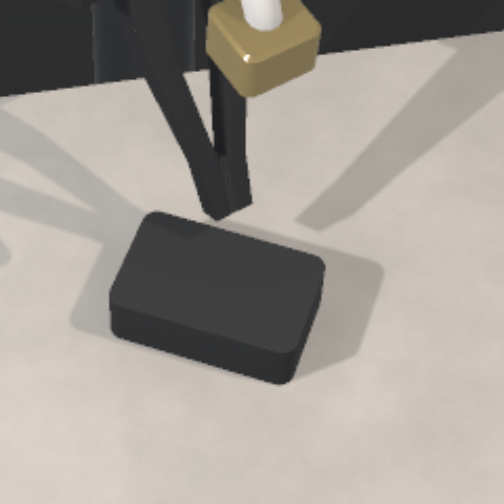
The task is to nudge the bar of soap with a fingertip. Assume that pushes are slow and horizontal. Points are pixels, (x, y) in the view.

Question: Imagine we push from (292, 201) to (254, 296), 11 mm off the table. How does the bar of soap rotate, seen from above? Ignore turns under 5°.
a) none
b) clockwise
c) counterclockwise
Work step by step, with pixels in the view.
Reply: In the view, it goes mostly down.
The center of mass is at (217, 296).
The push's line passes right of the center of mass.
Pushing down, right of the center of mass, turns it clockwise.
Answer: b
